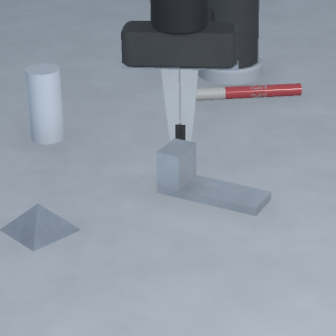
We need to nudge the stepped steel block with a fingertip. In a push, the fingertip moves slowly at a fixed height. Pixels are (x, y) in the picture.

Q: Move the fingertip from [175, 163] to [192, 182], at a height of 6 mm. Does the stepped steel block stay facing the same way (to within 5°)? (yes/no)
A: no
